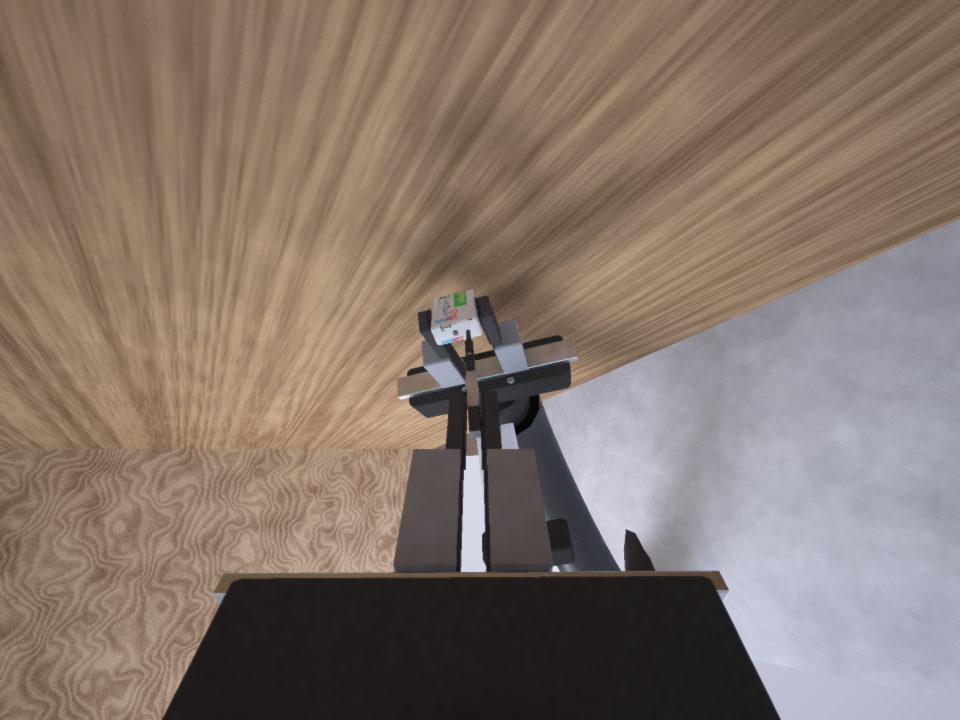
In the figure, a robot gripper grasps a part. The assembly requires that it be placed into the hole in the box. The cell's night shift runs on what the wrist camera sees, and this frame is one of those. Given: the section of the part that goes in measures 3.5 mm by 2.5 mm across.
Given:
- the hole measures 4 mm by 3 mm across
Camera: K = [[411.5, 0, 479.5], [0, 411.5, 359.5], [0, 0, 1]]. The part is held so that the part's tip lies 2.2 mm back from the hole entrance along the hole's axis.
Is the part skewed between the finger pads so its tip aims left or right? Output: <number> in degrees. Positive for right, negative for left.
-3
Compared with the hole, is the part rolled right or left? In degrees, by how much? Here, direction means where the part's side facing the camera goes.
Can't tell exactly from this view: somewhere between 21 degrees left and 25 degrees right. A closer look or another angle would help.
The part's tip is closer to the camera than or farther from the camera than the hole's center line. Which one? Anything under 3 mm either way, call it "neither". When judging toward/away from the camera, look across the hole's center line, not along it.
neither
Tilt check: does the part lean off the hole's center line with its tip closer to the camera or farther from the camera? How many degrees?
3 degrees closer
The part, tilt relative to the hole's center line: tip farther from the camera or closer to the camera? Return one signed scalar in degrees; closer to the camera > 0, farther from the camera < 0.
3
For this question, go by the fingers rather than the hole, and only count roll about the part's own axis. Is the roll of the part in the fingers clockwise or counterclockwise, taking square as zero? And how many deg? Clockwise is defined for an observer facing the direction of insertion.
Hard to tell from this view: somewhere between 11 degrees clockwise and 35 degrees counterclockwise. I'd look again from closer, or from another side.
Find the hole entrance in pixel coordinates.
(455, 332)
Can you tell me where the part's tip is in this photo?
(468, 331)
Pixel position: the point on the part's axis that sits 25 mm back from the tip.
(470, 367)
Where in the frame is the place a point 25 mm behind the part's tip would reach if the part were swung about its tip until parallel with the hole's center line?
(470, 365)
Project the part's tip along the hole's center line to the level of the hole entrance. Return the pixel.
(468, 329)
